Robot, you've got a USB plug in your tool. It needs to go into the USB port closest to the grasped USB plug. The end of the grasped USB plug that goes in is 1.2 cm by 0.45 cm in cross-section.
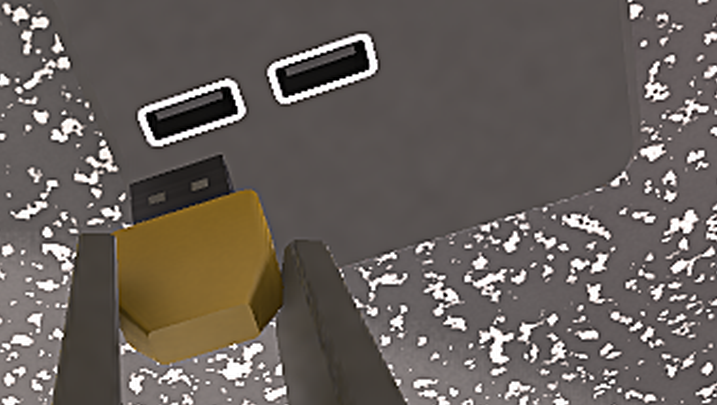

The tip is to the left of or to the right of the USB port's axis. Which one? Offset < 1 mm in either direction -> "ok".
left
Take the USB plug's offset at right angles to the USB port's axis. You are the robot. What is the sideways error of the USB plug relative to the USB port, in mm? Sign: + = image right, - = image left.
-3.0 mm
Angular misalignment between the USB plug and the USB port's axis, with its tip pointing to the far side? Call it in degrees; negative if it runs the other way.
6
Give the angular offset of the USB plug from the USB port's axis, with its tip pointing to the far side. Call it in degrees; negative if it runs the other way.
6
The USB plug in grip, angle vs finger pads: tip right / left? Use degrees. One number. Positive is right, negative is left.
-1
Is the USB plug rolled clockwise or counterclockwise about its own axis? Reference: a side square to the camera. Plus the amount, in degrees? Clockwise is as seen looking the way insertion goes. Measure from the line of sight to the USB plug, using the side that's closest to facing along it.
counterclockwise, 10°
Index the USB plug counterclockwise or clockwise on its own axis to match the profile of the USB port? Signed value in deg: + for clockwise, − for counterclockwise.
-1
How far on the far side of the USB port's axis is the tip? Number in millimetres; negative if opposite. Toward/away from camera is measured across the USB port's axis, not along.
-4.6
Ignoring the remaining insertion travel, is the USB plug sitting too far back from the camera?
No.
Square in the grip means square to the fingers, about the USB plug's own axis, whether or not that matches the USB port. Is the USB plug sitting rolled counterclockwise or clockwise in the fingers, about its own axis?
counterclockwise
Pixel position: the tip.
(180, 183)
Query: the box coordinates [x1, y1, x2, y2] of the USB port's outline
[143, 84, 239, 141]
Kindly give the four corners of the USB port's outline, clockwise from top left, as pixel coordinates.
(143, 113), (229, 84), (239, 113), (155, 141)
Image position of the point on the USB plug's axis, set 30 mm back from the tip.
(203, 329)
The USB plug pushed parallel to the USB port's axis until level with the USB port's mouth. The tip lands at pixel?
(165, 88)
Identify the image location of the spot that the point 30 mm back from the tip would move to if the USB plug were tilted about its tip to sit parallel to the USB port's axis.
(206, 352)
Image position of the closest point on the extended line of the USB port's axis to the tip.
(209, 209)
